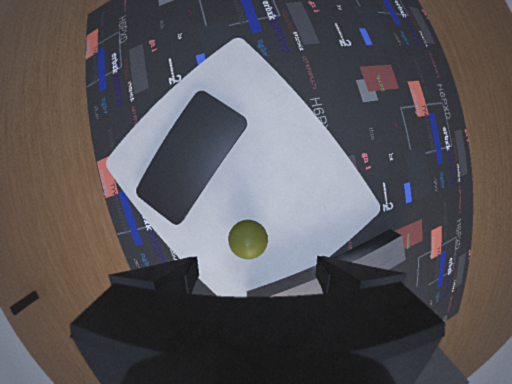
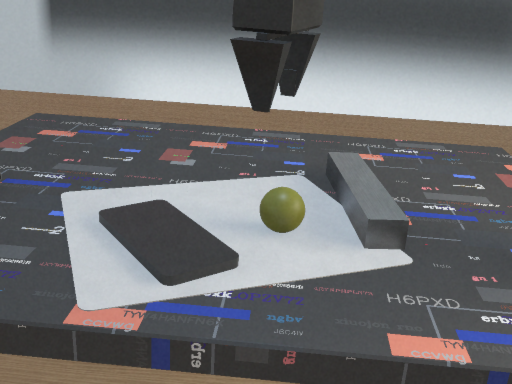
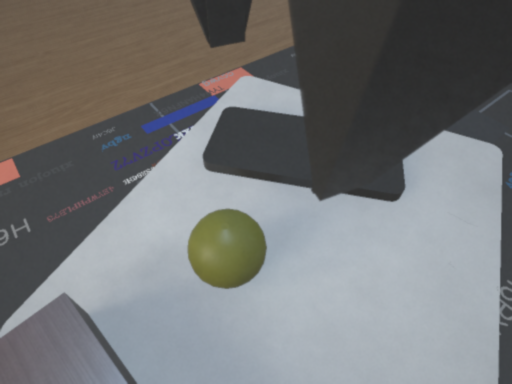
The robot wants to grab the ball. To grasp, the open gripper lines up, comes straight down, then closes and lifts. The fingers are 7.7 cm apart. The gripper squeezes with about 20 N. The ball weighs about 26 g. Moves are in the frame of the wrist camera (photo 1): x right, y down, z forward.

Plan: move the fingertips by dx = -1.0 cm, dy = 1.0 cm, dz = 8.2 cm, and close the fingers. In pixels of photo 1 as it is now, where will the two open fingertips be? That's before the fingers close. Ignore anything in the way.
(209, 249) and (285, 249)

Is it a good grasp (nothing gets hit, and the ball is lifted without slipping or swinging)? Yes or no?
No

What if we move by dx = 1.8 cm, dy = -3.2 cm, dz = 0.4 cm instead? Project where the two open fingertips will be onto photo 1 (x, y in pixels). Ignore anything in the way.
(225, 217) and (342, 216)

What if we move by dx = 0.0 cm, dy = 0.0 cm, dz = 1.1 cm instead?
(202, 260) and (311, 260)

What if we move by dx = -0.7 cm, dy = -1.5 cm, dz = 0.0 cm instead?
(186, 243) and (305, 244)

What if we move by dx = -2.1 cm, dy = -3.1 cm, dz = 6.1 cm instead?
(192, 210) and (276, 211)

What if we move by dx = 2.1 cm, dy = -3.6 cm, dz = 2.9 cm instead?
(233, 208) and (333, 207)

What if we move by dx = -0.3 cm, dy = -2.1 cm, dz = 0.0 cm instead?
(192, 235) and (312, 235)

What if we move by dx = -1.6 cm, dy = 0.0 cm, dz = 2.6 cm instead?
(186, 254) and (286, 255)

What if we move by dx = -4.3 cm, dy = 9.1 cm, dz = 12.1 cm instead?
(194, 299) and (253, 301)
